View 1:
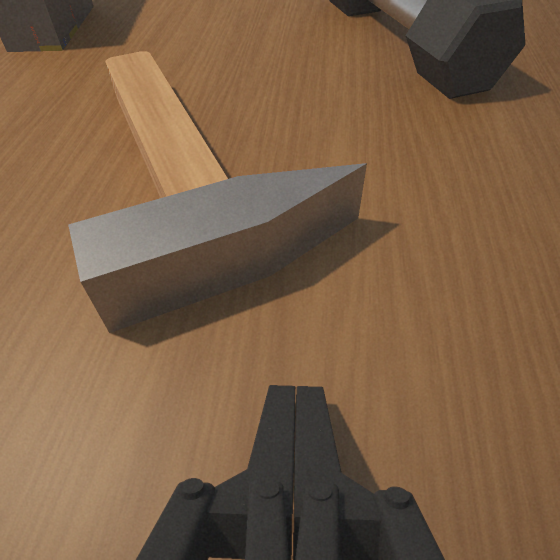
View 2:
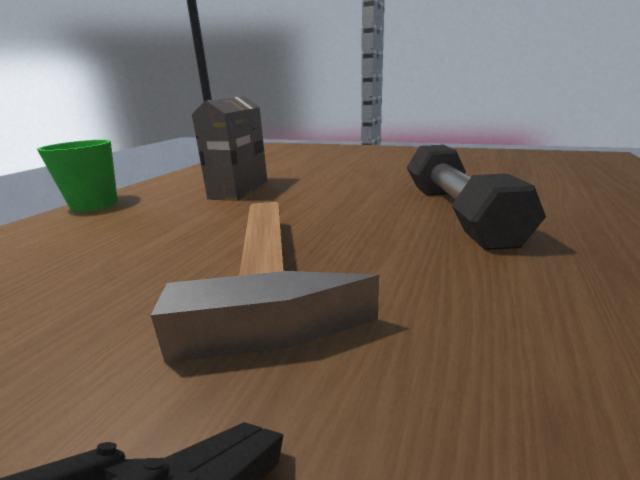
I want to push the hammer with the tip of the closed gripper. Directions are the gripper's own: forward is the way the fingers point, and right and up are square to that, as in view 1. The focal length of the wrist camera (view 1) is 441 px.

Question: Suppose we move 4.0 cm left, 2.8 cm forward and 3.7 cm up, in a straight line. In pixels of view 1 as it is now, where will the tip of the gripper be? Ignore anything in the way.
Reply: (188, 267)

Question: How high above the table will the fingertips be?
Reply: 1.6 cm

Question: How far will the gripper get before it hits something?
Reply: About 5.2 cm
